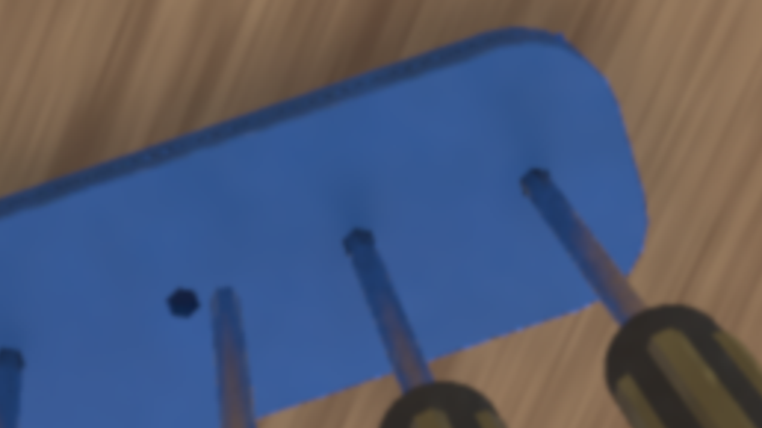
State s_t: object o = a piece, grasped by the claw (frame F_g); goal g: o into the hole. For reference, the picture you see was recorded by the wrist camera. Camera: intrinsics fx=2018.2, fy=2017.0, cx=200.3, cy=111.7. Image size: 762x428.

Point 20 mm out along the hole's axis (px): (192, 367)
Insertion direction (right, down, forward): [-0.06, -0.27, 0.96]
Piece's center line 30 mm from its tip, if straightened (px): (246, 404)
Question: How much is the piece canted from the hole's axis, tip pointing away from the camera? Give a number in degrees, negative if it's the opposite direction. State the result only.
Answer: 3.1
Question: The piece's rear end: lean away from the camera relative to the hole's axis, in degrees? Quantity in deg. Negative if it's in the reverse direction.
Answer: -3.1
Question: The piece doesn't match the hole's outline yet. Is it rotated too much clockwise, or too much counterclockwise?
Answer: It's rotated too much counterclockwise.
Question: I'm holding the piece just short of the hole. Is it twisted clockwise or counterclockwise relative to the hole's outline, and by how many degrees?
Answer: Counterclockwise, 14.0 degrees.
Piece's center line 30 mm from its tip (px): (234, 391)
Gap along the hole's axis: 11 mm
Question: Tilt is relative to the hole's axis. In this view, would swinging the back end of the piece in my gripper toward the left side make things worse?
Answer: Yes
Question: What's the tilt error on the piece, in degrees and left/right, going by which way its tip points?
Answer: 1.8° right
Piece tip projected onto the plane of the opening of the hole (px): (218, 266)
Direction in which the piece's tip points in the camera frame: [-0.02, -0.22, 0.97]
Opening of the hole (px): (183, 303)
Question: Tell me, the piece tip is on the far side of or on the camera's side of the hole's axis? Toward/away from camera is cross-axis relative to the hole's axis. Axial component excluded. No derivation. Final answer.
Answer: Camera's side
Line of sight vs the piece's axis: 18.4°
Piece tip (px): (224, 299)
